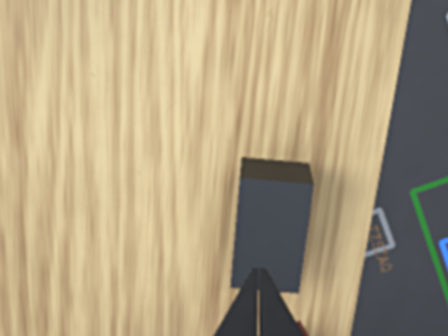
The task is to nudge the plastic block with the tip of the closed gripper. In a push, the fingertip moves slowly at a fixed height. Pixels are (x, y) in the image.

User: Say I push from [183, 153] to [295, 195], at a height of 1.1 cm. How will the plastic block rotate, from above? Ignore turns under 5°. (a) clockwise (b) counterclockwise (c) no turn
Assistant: a
